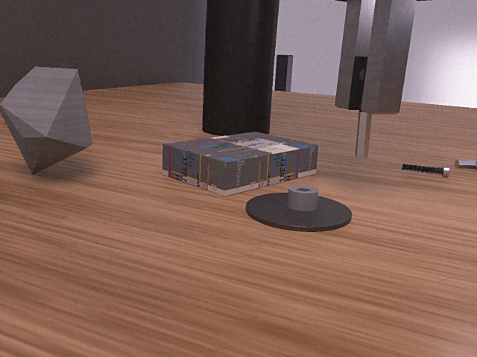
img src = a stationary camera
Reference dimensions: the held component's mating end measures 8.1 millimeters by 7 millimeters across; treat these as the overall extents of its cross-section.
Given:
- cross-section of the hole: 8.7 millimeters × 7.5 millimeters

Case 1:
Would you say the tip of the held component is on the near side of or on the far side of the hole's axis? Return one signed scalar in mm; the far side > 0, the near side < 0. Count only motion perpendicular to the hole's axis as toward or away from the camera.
+30.8
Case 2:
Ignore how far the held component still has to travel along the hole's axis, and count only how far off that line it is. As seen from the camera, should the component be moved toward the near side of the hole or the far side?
near
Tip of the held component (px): (361, 157)
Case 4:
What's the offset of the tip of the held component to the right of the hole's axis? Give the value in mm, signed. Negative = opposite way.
+32.2
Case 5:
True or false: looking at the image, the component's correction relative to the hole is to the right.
False
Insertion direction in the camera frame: [-0.05, 0.96, 0.26]
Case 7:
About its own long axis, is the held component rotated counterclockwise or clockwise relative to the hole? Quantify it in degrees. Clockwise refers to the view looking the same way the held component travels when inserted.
Hard to tell from this view: probably between 32° clockwise and 3° counterclockwise. A closer look or another angle would help.
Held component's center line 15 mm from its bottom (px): (363, 133)
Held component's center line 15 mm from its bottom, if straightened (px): (364, 133)
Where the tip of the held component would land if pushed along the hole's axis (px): (358, 181)
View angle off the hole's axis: 74°
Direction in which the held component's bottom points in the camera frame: [-0.02, 0.96, 0.29]
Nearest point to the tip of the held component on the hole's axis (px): (305, 163)
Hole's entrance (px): (303, 189)
